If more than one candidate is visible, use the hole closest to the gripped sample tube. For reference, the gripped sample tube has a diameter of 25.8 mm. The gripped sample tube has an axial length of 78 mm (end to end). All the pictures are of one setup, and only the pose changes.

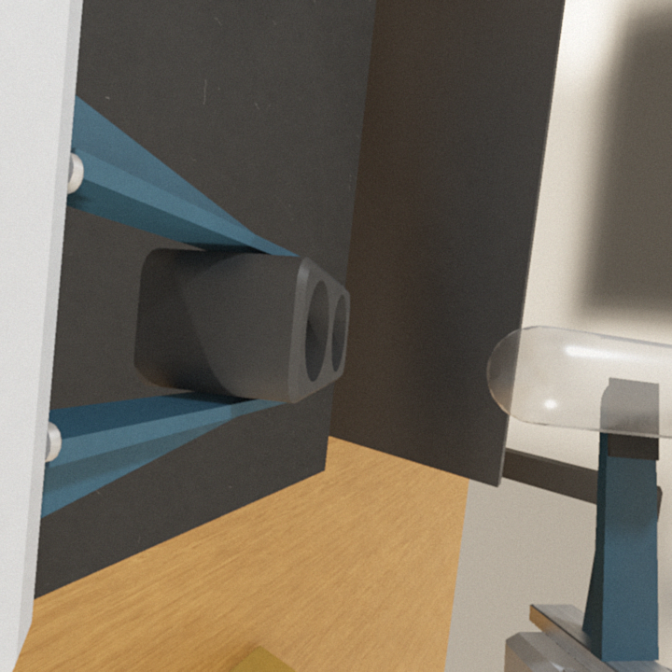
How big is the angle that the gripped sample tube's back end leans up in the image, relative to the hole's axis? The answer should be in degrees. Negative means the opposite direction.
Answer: -2

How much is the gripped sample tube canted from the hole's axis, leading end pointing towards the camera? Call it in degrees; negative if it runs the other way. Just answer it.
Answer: 20

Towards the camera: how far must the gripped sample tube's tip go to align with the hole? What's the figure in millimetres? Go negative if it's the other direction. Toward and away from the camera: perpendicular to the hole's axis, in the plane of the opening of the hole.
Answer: -1
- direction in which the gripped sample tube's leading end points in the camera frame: [-0.97, -0.13, -0.19]

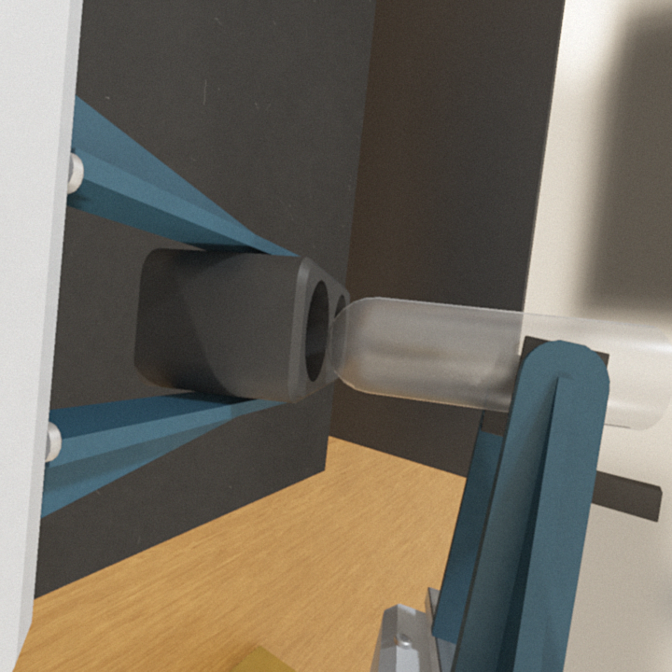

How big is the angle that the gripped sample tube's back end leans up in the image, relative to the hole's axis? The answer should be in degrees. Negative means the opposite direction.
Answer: -2

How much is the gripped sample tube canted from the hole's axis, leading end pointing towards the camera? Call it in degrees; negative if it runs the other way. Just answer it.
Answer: 1

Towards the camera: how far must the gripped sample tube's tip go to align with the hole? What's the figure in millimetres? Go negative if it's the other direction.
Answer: 1
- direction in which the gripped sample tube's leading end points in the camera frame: [-0.98, -0.12, 0.15]

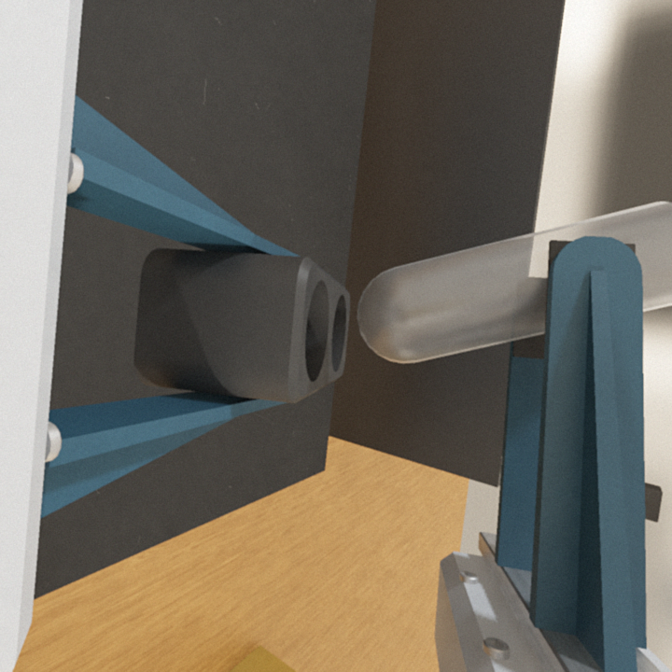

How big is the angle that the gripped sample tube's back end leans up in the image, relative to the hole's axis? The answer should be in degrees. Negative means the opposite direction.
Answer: 18

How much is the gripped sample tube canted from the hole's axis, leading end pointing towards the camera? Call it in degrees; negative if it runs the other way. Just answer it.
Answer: 4

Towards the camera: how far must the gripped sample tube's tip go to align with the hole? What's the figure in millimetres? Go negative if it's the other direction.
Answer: 1
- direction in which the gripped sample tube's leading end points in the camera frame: [-0.97, 0.23, 0.10]

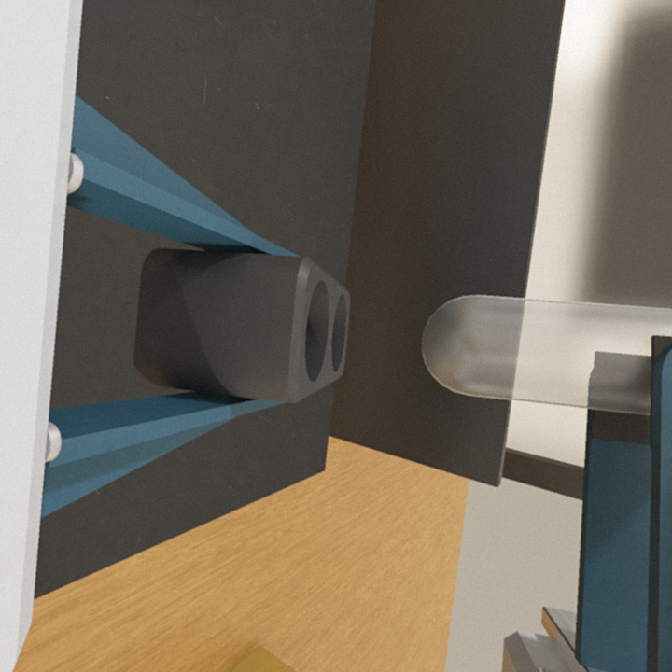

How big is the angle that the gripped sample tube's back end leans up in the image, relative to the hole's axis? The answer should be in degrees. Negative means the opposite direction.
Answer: 0

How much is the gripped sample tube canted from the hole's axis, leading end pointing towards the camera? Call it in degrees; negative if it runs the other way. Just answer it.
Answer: 0

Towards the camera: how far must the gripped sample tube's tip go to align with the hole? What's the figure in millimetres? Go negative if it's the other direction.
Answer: 0
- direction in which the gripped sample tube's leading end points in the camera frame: [-0.98, -0.09, 0.17]

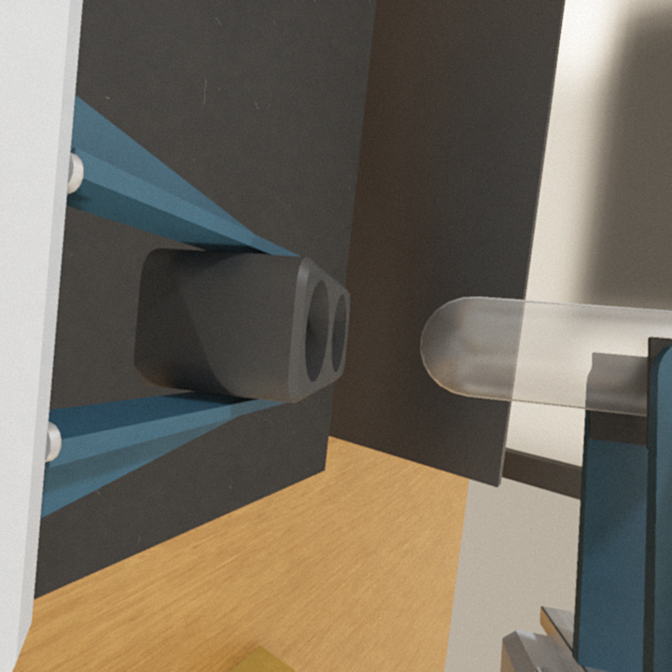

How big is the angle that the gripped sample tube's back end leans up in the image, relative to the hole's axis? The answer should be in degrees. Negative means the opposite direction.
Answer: 0

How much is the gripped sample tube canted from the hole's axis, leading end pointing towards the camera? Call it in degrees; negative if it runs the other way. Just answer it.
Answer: 0

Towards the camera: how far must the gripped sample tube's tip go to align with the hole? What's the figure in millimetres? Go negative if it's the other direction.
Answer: 1
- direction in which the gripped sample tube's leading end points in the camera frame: [-0.98, -0.09, 0.17]

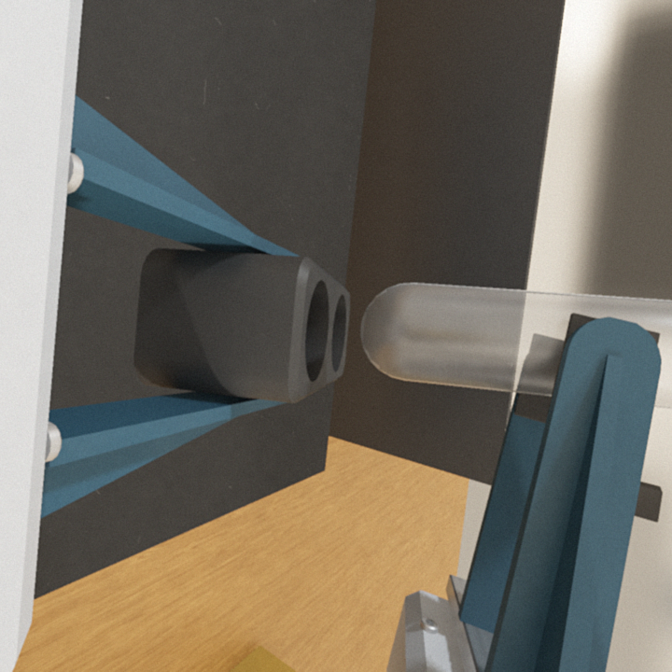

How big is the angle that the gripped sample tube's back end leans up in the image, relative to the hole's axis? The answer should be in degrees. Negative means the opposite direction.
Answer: 0

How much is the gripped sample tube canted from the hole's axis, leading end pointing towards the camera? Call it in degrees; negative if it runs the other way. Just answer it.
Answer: 0

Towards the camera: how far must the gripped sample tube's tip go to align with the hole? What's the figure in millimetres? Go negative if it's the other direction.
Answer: 0
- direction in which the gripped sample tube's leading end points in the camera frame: [-0.98, -0.09, 0.17]

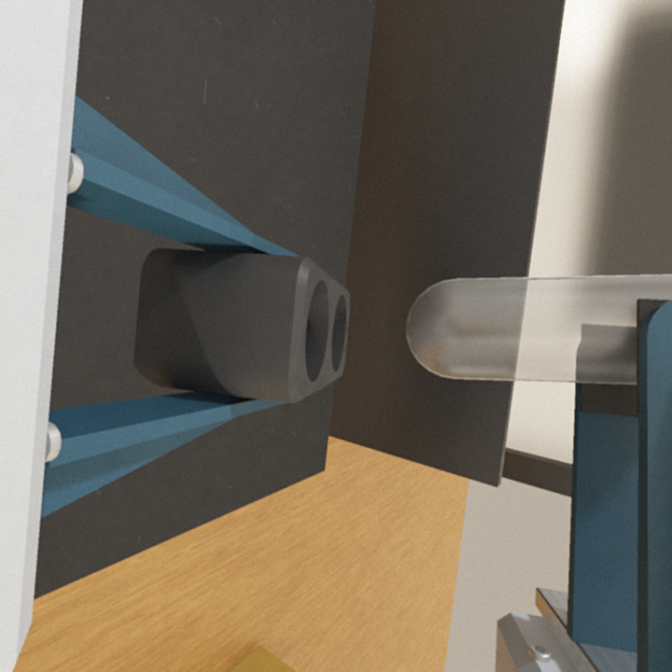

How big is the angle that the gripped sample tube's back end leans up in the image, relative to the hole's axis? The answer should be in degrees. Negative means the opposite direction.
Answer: 5

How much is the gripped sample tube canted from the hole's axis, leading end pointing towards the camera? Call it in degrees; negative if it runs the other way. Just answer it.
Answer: -3

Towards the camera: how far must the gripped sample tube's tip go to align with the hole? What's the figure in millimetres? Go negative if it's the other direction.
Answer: 1
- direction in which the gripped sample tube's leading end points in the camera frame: [-0.97, -0.01, 0.22]

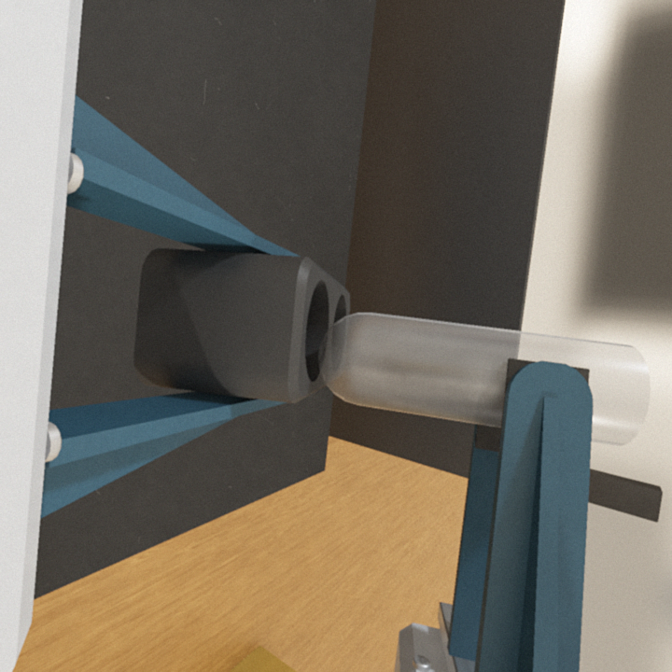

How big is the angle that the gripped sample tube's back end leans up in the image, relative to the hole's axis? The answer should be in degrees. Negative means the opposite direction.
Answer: -2

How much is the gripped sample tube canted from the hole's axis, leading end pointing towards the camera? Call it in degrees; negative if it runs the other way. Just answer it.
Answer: 1

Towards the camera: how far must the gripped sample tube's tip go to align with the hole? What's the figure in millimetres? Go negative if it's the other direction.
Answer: 4
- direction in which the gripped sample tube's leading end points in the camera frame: [-0.98, -0.13, 0.15]
